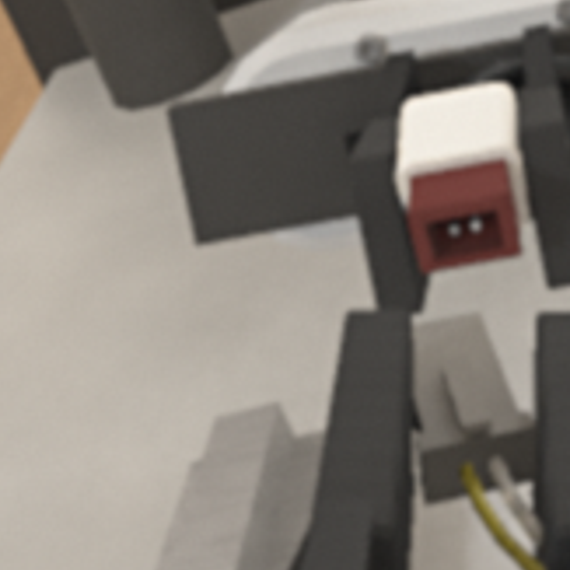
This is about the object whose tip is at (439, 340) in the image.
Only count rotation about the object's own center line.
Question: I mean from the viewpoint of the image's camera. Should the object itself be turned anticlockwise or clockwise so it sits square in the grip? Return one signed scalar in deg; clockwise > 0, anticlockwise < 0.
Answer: 4
